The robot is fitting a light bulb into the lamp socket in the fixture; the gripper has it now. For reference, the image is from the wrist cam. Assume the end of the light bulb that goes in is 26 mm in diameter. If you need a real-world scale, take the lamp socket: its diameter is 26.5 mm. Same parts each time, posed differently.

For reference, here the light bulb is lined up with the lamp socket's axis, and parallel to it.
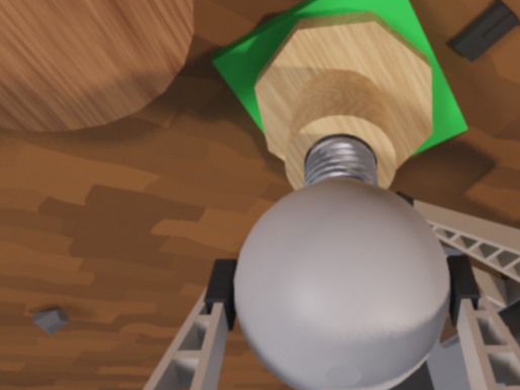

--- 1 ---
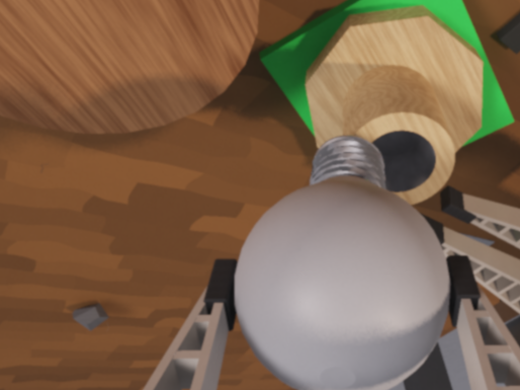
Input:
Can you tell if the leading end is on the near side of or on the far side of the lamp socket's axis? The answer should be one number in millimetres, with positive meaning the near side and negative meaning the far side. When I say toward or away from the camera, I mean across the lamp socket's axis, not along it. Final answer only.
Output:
2.7
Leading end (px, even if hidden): [348, 164]
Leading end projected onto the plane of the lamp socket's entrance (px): [348, 161]
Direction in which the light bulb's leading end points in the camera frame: [0.03, -0.59, 0.80]

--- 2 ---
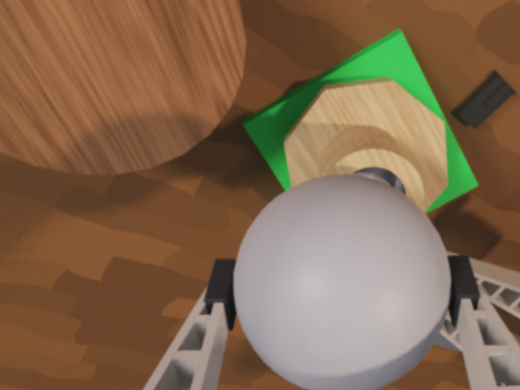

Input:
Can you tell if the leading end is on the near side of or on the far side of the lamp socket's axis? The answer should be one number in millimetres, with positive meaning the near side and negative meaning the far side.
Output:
1.9
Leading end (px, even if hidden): [363, 204]
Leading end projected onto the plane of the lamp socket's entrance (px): [362, 197]
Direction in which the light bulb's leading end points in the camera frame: [0.12, -0.33, 0.94]

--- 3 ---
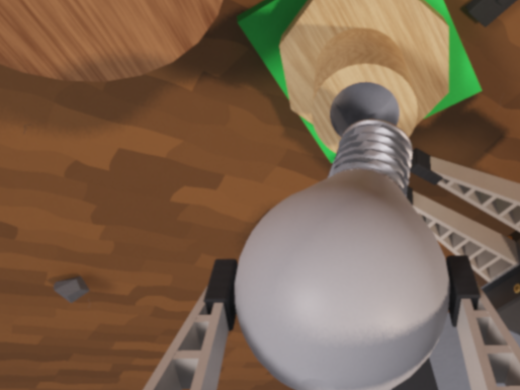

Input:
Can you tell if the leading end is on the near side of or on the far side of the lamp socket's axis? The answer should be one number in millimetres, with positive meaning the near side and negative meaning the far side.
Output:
-1.8
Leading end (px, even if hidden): [376, 147]
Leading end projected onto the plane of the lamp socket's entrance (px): [372, 118]
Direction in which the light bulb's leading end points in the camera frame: [0.19, -0.70, 0.69]

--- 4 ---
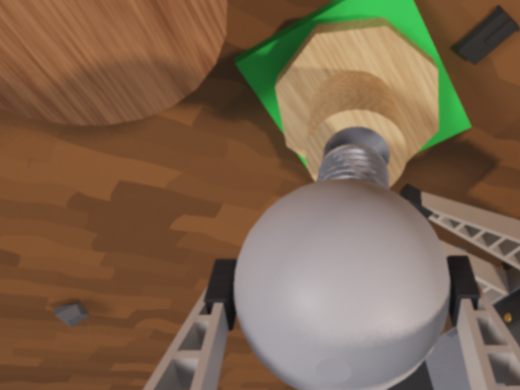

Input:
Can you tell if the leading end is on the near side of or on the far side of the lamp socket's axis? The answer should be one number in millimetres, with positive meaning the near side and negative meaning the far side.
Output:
3.6
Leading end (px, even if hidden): [353, 174]
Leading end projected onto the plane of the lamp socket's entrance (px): [352, 148]
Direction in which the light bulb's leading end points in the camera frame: [0.06, -0.53, 0.84]

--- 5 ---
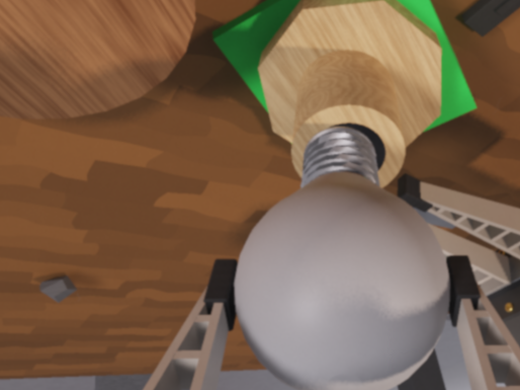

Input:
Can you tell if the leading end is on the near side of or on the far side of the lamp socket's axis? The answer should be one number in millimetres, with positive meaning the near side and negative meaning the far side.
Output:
0.1
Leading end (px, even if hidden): [339, 155]
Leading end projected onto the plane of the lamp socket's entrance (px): [339, 154]
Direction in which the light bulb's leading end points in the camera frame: [-0.02, -0.65, 0.76]

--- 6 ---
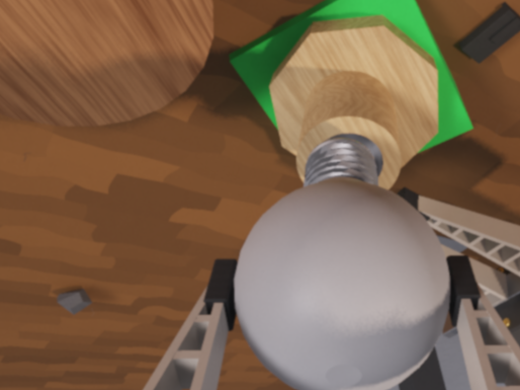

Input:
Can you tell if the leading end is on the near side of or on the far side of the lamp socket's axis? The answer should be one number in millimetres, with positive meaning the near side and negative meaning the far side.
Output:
5.6
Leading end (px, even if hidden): [340, 167]
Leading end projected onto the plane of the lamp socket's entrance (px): [341, 150]
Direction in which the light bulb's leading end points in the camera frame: [-0.02, -0.57, 0.82]

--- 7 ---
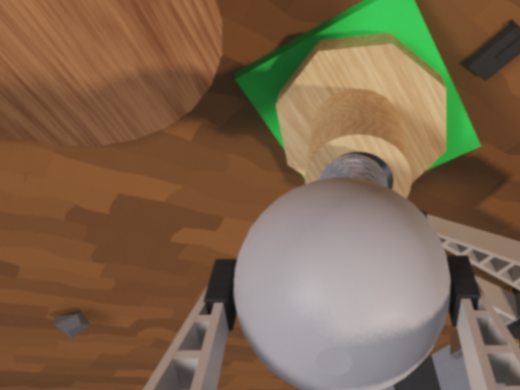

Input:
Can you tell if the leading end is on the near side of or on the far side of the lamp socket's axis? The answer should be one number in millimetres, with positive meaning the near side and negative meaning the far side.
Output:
2.1
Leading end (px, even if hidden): [353, 185]
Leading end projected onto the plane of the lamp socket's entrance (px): [353, 177]
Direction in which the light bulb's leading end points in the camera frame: [0.06, -0.46, 0.89]
